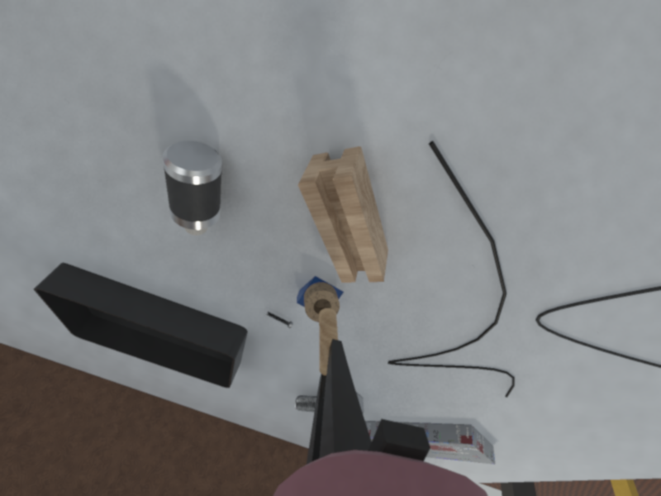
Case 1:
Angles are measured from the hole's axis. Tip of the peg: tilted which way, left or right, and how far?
7° to the right
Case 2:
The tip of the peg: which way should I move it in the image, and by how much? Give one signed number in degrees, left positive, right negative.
7°
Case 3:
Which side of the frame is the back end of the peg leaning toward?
Left
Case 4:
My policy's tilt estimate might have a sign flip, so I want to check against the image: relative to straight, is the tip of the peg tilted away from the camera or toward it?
The tip is tilted toward the camera.
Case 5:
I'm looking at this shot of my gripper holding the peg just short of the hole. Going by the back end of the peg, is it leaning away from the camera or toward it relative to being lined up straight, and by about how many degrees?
Away from the camera, 16°
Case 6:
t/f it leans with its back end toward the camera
false
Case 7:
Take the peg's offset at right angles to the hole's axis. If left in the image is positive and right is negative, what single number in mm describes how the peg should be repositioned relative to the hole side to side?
+3 mm
